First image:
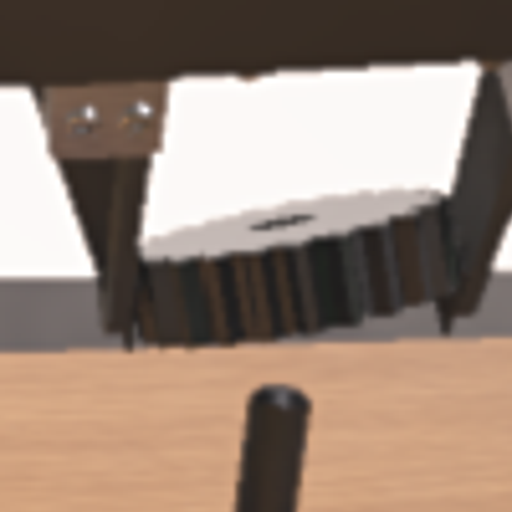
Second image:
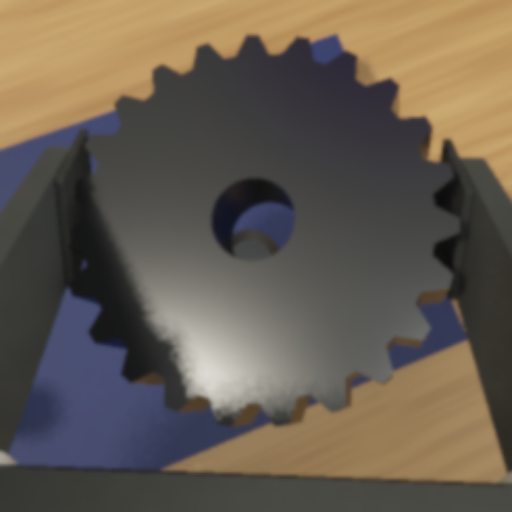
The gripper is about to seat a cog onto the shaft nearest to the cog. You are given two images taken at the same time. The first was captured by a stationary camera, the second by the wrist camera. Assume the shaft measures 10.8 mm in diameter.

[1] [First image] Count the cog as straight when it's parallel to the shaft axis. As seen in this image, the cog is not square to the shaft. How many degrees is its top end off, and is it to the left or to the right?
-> 16 degrees, to the left

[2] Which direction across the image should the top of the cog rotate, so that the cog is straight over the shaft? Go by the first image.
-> Right

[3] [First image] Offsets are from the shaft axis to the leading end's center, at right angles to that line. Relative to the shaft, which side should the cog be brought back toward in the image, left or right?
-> Left

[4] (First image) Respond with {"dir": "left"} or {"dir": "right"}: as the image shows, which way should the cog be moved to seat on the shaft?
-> {"dir": "left"}

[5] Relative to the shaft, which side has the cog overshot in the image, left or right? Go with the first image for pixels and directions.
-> Right

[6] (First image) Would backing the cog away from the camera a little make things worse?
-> Yes
